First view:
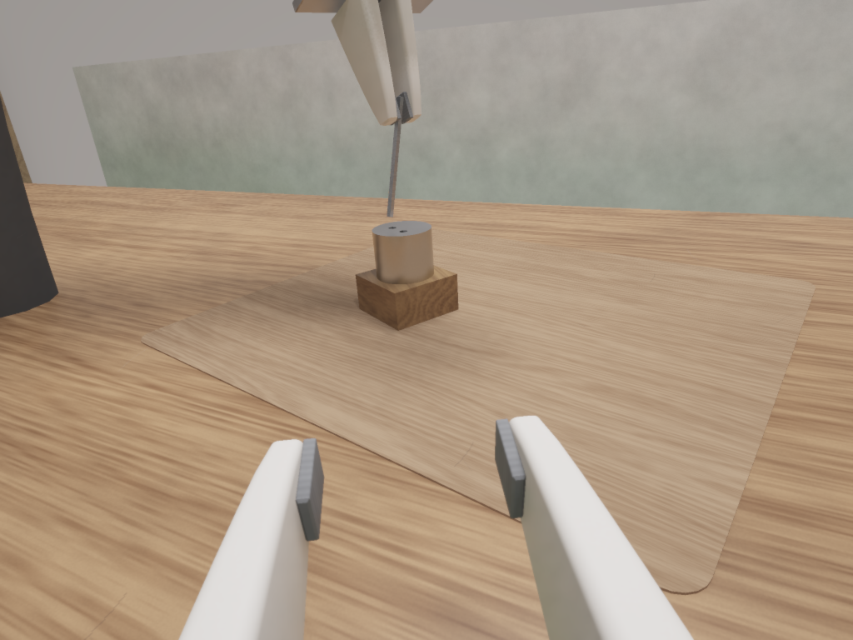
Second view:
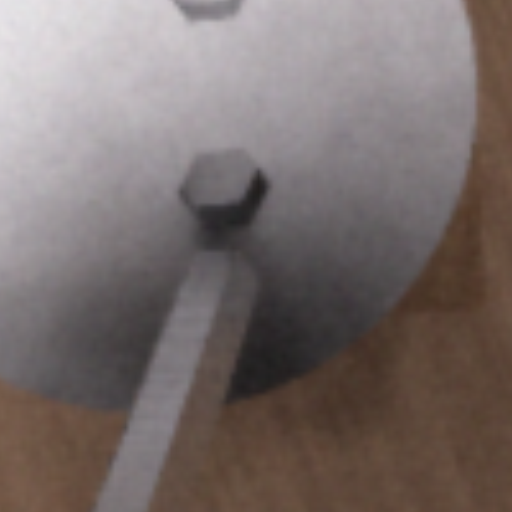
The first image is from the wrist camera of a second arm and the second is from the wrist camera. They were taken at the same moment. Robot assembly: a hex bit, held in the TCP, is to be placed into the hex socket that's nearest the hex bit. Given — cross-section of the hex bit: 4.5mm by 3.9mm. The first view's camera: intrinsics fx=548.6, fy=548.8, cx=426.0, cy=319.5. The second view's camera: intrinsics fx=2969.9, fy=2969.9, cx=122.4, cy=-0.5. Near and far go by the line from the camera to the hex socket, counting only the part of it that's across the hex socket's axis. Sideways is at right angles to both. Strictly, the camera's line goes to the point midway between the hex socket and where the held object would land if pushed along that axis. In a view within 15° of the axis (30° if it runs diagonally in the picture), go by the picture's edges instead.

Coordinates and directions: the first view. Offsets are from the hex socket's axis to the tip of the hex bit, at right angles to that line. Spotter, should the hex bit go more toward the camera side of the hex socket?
Yes

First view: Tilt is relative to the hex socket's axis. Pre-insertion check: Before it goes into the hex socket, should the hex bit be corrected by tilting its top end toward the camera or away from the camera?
Its top end should be tilted 6° toward the camera.

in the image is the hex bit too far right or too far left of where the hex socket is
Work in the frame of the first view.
too far left

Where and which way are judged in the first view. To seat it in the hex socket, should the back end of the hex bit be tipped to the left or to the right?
left

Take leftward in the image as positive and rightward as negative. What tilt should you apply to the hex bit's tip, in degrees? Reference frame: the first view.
-10°
